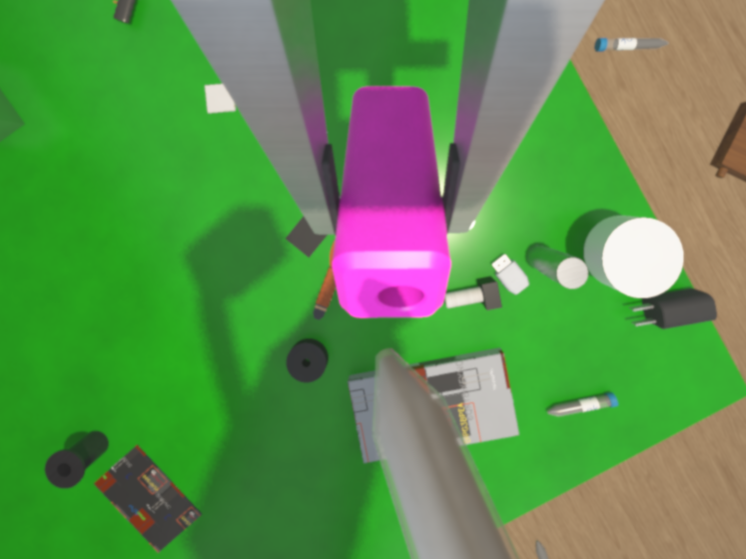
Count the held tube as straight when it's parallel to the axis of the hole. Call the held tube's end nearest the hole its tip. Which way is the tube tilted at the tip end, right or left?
Left
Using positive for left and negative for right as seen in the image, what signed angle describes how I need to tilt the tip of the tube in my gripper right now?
-21°
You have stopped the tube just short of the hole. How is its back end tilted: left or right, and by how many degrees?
Right, 21°
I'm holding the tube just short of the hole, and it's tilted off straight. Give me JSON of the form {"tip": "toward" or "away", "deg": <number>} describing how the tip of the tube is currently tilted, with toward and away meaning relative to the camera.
{"tip": "away", "deg": 4}
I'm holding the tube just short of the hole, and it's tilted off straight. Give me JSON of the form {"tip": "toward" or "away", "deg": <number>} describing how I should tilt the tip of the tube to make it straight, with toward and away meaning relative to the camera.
{"tip": "toward", "deg": 4}
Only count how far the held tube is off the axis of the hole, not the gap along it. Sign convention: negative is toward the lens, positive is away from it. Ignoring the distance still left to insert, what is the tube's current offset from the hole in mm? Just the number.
-27.3
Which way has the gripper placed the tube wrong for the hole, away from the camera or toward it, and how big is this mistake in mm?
Toward the camera, 27.3 mm.
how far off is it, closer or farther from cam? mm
closer, 27.3 mm
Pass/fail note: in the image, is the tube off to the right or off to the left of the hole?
Off to the left
